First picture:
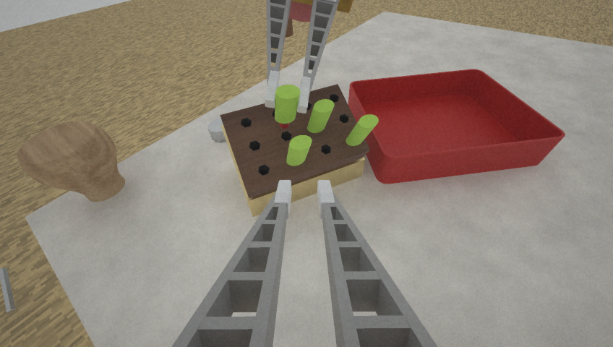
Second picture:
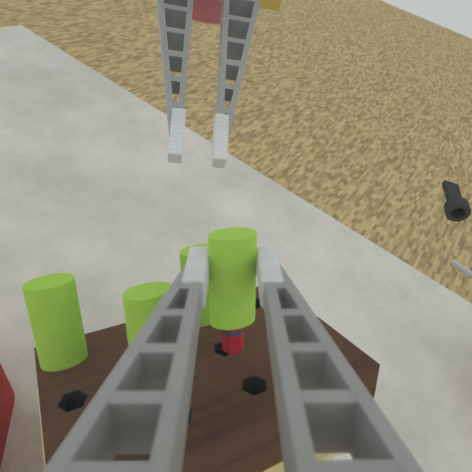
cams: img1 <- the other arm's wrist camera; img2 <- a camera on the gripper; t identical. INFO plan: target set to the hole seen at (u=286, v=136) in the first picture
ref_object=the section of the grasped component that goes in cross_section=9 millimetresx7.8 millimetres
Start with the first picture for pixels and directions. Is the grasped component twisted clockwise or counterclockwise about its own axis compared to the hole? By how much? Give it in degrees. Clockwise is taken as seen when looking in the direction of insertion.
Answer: clockwise, 11 degrees
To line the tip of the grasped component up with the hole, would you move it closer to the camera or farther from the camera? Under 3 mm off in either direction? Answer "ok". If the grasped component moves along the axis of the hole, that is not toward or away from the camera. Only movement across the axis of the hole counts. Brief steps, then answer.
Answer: The first picture: tip at (284, 124), hole at (286, 136)
The second picture: tip at (232, 348), hole at (224, 348)
Let g be the gap along the axis, d the offset away from the first picture's camera, and s the offset to the right in the first picture
s ≈ -3.3 mm
In the first picture it looks 9.7 mm out along the axis: 0.44 g + 0.9 d + 0.01 s = 9.7
In the second picture it looks -0.1 mm out along the axis: 0.79 g - 0.62 d + 0.01 s = -0.1
Solving: g = 6.1 mm, d = 7.8 mm
Answer: closer
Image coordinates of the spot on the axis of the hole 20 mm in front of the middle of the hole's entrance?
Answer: (287, 125)
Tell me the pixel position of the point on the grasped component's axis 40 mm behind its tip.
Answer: (287, 99)
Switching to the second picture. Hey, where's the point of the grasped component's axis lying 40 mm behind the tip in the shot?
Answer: (232, 258)
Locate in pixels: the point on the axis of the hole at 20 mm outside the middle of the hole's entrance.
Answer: (224, 308)
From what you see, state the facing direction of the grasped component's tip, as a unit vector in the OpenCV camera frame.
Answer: [0.00, 0.93, 0.38]
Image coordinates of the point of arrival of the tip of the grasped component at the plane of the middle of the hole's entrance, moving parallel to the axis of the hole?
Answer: (232, 360)
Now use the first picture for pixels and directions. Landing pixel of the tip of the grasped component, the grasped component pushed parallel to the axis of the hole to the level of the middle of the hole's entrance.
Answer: (283, 128)
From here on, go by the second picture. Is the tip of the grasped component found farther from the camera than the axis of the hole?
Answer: no
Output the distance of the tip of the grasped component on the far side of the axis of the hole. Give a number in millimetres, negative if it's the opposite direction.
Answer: -7.9
